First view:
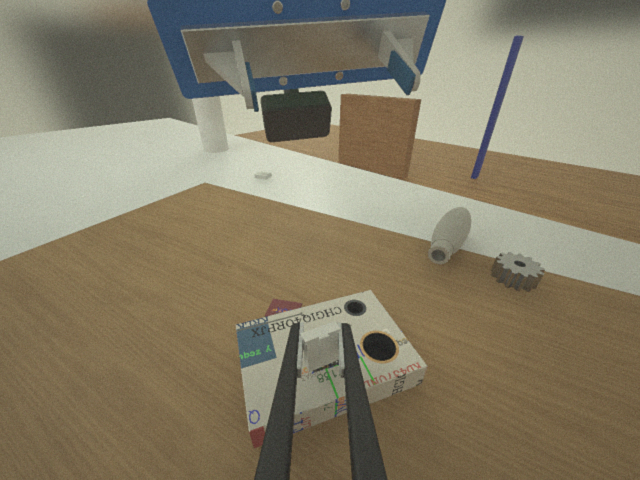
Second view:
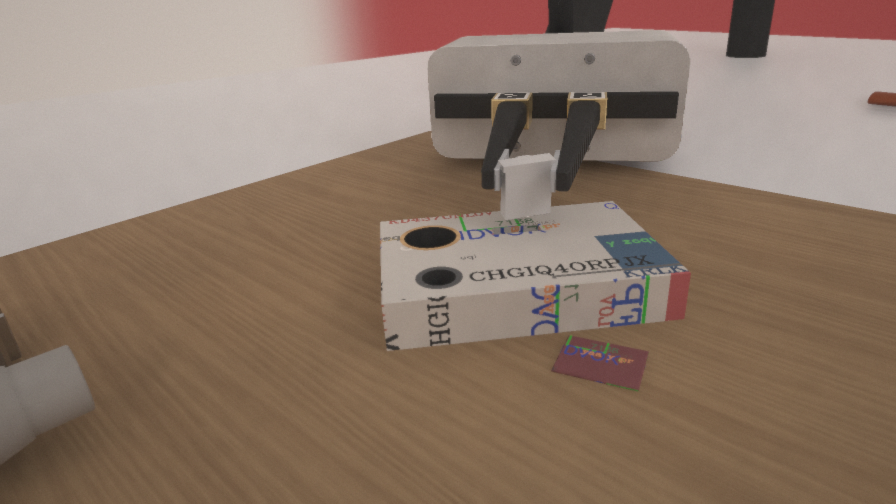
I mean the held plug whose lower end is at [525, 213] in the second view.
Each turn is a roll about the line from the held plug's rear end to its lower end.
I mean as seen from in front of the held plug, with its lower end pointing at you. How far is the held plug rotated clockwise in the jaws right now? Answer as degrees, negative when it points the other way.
26
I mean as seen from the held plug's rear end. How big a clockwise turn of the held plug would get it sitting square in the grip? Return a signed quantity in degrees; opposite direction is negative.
26
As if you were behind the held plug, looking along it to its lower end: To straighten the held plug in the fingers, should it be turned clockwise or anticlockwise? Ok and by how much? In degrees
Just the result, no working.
Clockwise, 26°
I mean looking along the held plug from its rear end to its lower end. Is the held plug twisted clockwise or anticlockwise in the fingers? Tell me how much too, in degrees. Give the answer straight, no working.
Anticlockwise, 26°
